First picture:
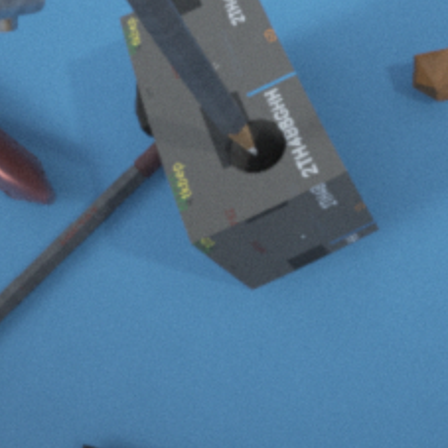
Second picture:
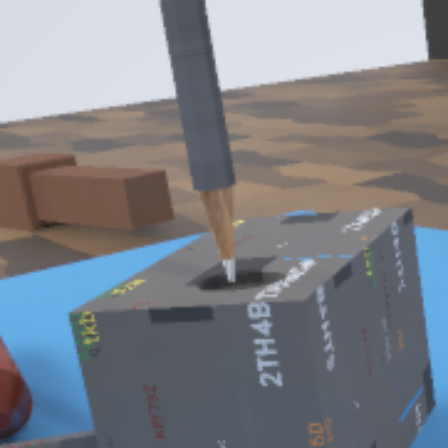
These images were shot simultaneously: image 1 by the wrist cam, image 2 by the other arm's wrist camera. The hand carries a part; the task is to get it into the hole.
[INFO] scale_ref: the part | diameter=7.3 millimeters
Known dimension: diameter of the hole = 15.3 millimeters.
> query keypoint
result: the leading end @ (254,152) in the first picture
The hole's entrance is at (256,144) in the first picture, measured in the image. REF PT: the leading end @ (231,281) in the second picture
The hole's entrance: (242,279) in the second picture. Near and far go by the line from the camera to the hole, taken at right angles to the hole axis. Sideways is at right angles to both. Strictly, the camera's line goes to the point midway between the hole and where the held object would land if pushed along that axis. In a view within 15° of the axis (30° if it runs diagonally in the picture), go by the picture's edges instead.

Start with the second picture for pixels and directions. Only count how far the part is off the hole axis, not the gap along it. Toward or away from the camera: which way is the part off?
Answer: Toward the camera
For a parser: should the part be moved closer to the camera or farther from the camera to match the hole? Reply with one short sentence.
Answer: It should be moved farther from the camera.
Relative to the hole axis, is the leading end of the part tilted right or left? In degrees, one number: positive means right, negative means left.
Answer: 0.0
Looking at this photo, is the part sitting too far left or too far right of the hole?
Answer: It's sitting too far left.
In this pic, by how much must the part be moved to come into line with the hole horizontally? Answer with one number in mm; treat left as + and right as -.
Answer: -2 mm
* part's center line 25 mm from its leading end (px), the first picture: (219,104)
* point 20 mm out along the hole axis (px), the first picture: (229,106)
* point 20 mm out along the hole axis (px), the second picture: (222,165)
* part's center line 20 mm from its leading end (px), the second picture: (211,166)
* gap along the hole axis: 0 mm
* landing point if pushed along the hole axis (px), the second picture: (232,282)
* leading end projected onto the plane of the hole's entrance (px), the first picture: (254,152)
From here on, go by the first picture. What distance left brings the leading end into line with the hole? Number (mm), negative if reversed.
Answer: -2
